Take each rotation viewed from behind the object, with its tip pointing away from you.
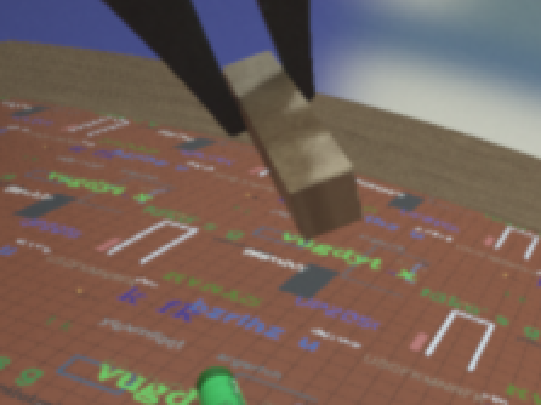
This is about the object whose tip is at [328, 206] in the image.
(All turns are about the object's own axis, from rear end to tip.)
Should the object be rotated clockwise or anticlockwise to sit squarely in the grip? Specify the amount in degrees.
5.3° clockwise
